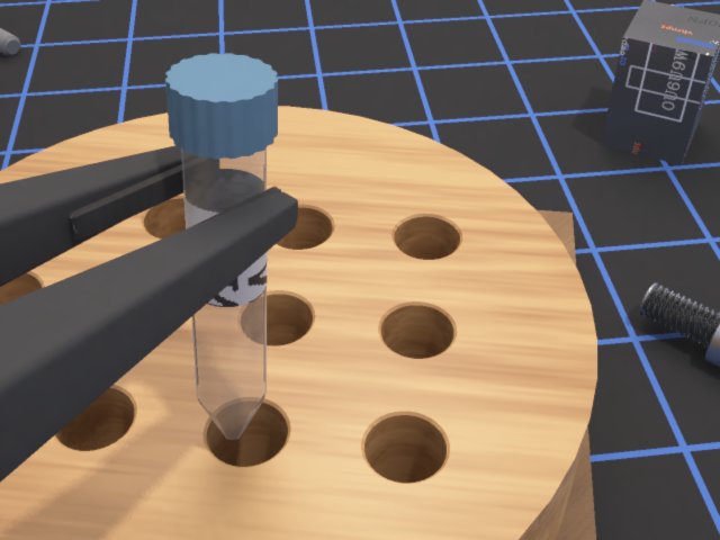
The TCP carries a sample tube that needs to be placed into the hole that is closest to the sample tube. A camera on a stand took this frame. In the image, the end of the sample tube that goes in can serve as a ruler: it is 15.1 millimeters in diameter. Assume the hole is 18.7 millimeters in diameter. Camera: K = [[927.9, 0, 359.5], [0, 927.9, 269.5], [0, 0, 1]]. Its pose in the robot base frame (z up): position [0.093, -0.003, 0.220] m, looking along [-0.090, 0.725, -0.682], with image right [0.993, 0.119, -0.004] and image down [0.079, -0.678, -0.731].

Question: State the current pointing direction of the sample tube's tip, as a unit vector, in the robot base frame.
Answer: [-0.05, -0.11, -0.99]
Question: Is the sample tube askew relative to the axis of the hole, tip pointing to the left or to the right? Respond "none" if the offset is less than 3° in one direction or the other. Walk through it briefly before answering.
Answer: Tip at (232, 433)
50 mm back along its center line: (227, 255)
If it were straight, that would be at (207, 272)
The difference has a component of 22.6 px to the right
At about 5.28 px/mm, that's 22.6 / 5.28 = 4.3 mm
Its back end leans asin(4.3 / 50) = 5° that way, so its tip points to the left
So: Left
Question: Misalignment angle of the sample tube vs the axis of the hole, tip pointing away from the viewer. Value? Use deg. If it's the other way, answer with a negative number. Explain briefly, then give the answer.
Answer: Tip at (232, 433)
50 mm back along its center line: (227, 255)
If it were straight, that would be at (207, 272)
The difference has a component of 15.3 px away from the viewer
At about 3.5 px/mm, that's 15.3 / 3.5 = 4.4 mm
Its back end leans asin(4.4 / 50) = 5° that way, so its tip points toward the viewer
So: -5
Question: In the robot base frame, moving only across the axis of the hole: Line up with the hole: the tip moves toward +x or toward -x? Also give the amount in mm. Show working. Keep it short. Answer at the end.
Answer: Move to the right ≈ 3.3 mm, along [0.95, 0.33, 0.00]
Move away from the viewer ≈ 1.9 mm, along [-0.33, 0.95, 0.00]
x: 3.3 × 0.95 + 1.9 × -0.33 = 2.5 mm
So: 2.5 mm +x
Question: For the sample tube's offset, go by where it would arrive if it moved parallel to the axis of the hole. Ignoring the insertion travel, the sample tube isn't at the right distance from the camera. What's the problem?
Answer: It's too close to the camera.
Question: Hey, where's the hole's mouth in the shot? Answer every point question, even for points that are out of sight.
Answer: (247, 431)
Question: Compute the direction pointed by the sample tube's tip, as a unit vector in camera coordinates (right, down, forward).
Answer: [-0.06, 0.80, 0.60]
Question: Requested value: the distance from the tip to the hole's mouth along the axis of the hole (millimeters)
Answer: 2.2
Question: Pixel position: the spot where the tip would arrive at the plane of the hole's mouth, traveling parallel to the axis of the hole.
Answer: (233, 439)
